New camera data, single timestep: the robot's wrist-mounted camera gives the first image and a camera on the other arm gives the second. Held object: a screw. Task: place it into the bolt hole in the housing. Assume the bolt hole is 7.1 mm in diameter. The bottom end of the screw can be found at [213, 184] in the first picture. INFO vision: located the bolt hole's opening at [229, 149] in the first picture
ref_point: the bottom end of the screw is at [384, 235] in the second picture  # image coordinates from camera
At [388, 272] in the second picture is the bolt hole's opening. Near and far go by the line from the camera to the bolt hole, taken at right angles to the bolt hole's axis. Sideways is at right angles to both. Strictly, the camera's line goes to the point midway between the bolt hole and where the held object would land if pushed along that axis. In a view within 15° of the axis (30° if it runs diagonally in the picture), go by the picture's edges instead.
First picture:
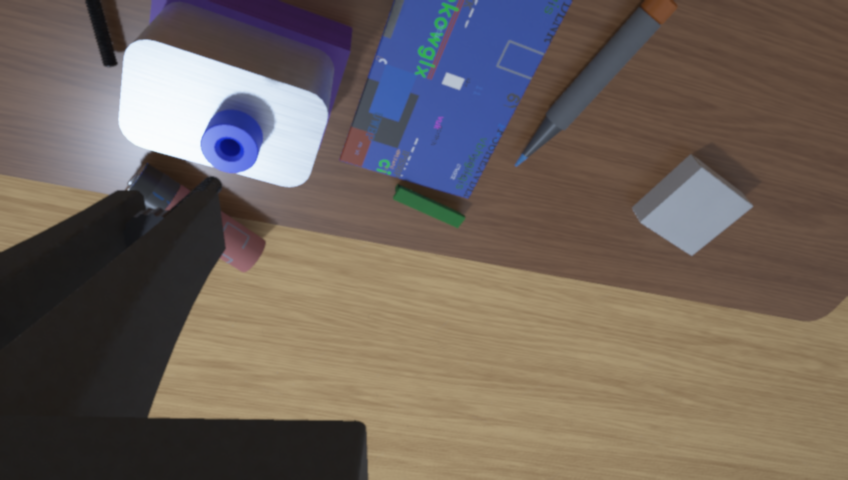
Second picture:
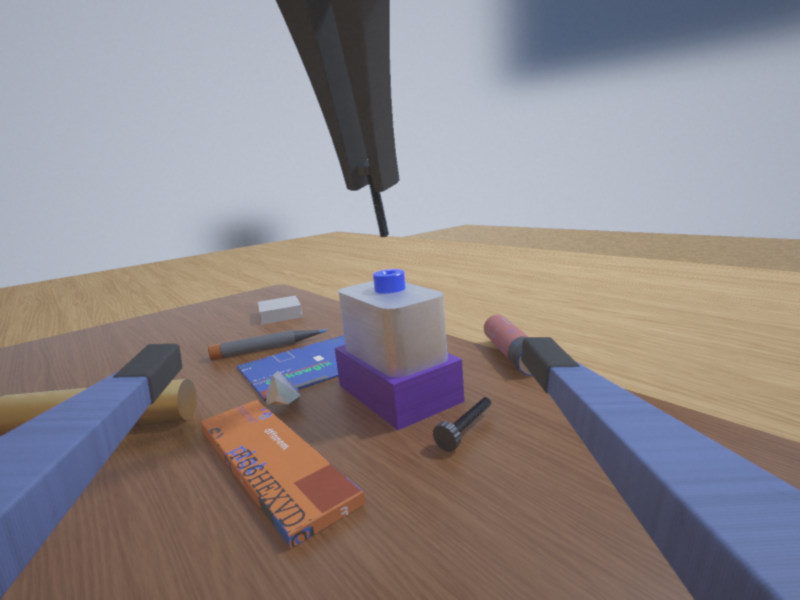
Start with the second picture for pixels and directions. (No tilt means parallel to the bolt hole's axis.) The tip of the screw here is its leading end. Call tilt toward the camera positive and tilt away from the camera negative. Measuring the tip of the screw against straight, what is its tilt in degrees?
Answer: -14°

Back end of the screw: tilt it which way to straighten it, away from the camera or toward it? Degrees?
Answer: Away from the camera, 14°

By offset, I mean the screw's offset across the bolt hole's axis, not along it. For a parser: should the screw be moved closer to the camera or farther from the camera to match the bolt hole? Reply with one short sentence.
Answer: It should be moved farther from the camera.

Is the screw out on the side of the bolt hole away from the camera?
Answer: No

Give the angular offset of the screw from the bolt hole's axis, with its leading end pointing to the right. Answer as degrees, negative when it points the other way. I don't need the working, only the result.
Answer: 6

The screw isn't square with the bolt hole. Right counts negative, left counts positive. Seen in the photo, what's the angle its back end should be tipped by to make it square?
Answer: -6°
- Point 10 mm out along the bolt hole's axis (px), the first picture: [223, 165]
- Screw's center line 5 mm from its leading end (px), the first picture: [207, 189]
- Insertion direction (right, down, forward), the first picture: [-0.06, -0.63, 0.78]
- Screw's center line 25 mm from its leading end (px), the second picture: [376, 194]
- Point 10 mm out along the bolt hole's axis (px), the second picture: [386, 256]
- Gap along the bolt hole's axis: 22.4 mm
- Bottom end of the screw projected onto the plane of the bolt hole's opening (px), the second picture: [388, 272]
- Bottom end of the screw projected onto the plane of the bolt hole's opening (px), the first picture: [227, 148]

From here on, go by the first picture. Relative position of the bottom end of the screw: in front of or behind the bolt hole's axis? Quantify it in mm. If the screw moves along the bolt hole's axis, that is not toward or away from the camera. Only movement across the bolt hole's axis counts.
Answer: In front, 0.4 mm

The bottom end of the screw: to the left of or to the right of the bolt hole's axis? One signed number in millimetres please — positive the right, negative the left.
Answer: -0.6
